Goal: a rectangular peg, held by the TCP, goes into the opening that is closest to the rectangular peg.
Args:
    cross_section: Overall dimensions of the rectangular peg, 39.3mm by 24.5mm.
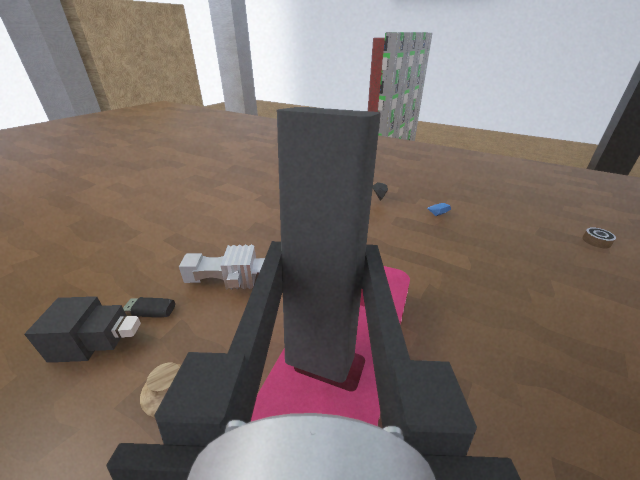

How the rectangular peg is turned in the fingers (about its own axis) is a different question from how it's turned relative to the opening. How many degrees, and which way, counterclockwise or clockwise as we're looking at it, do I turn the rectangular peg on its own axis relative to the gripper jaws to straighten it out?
20 degrees counterclockwise

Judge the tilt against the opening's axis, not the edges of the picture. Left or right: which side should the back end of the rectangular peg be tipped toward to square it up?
Left

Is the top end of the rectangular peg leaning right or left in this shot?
Right.

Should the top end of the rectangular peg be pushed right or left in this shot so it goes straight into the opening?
Left.

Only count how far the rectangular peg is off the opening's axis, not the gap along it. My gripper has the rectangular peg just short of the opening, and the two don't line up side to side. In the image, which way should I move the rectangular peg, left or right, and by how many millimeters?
Right, 6 mm

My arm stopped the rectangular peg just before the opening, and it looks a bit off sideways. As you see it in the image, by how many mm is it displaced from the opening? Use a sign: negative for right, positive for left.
+6 mm

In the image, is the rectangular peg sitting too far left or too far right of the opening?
Left

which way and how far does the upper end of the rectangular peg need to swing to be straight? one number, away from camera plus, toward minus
-7°

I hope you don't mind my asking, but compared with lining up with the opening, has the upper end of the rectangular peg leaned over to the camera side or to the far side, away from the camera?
Far side

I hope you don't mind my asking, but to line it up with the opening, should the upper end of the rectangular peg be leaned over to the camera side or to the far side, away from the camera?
Camera side

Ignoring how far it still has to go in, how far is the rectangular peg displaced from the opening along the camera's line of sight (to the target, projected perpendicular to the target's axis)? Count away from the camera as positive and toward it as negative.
+3 mm
